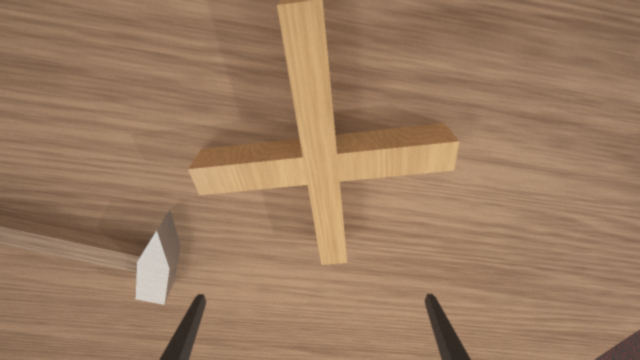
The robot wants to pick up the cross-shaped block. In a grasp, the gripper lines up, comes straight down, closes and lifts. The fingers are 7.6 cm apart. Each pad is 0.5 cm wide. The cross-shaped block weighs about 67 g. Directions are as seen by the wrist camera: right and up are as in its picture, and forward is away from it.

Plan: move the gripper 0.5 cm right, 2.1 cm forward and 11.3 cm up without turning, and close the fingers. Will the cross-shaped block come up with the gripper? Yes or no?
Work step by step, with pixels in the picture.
Open fingertips: (237, 4) and (420, 6)
Their height above the table: 1.4 cm
Way in: clear.
The fingers overlap it by 0.8 cm from their tips.
Width at the pads: 1.7 cm
Once gripped, the pads press on it head-on.
Weight: about 67 g
Center of mass: (321, 159), 7.7 cm horizontally from the middle of where it's gripped
The pads can hold that.
Answer: Yes

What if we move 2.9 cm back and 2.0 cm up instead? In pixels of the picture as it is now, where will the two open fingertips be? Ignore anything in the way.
(159, 262) and (467, 262)

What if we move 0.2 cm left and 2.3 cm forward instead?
(221, 276) and (401, 276)
